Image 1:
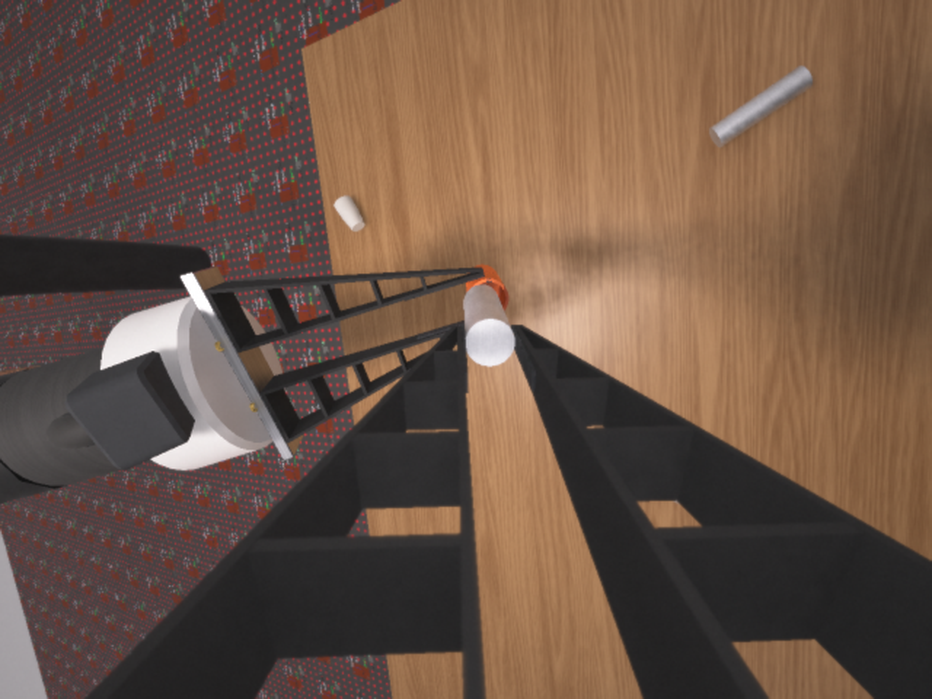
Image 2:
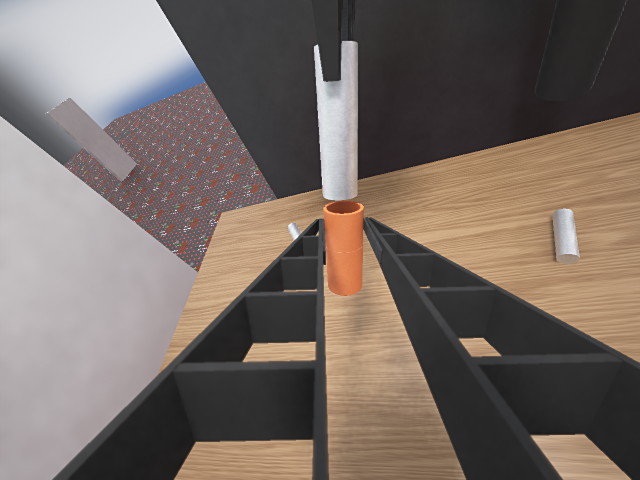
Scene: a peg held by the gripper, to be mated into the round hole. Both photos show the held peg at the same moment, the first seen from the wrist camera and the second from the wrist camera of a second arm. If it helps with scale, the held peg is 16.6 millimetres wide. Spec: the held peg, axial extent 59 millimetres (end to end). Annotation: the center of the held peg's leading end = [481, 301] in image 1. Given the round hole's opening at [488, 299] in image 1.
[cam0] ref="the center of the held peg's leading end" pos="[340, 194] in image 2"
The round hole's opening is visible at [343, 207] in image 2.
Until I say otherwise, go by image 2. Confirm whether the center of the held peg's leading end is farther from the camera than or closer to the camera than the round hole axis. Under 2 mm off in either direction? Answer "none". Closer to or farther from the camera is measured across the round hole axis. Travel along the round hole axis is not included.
Closer
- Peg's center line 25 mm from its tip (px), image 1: [484, 315]
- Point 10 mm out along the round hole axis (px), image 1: [490, 304]
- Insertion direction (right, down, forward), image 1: [-0.02, -0.35, 0.94]
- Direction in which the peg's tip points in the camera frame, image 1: [-0.01, -0.35, 0.94]
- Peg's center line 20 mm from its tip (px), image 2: [338, 151]
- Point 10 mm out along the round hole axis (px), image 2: [342, 188]
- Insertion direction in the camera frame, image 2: [0.06, 0.89, 0.46]
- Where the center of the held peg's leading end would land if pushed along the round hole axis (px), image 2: [340, 210]
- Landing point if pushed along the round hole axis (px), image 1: [480, 297]
